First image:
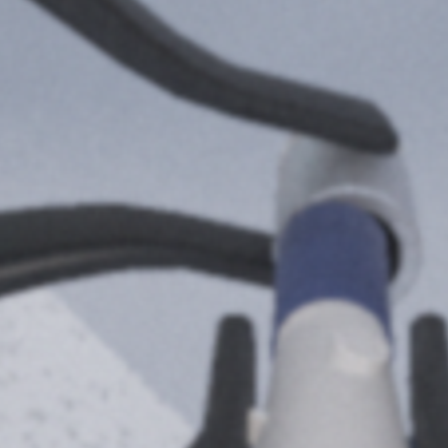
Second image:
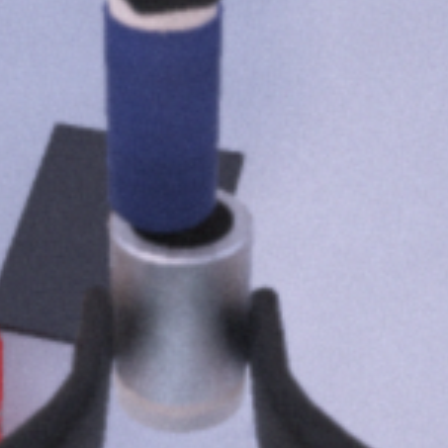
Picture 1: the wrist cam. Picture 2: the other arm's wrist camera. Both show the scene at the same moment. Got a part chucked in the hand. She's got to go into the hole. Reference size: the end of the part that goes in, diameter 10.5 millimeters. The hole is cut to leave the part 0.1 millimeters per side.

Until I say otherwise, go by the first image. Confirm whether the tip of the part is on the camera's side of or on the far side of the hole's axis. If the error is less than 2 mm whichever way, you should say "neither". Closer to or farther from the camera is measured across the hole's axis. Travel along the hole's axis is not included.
Camera's side
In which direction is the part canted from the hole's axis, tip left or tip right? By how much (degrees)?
Right, 1°
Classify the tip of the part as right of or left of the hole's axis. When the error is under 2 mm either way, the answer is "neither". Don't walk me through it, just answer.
neither
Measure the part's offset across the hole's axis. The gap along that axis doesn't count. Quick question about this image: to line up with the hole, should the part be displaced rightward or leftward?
It should be displaced rightward.
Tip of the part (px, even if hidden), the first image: (332, 248)
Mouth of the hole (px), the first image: (348, 256)
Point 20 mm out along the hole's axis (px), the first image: (356, 353)
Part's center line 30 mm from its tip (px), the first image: (332, 408)
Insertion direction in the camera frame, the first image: [-0.03, -0.40, 0.92]
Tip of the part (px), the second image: (162, 201)
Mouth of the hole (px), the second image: (181, 219)
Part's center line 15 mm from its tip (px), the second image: (163, 63)
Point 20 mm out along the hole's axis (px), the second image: (182, 37)
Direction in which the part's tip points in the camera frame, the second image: [-0.03, 0.82, 0.57]
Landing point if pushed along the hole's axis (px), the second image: (162, 232)
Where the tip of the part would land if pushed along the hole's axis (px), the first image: (331, 233)
